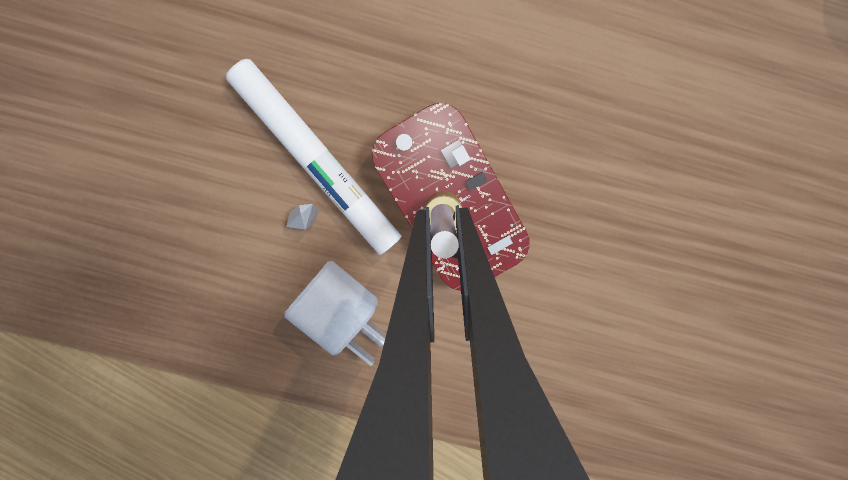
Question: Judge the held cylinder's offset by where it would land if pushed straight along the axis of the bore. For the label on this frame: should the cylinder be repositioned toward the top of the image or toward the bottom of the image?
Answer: Bottom
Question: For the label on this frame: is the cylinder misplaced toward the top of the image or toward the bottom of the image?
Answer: Top
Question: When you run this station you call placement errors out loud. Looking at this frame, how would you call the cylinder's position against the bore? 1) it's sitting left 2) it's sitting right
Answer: 1
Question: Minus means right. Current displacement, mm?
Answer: 1.1 mm
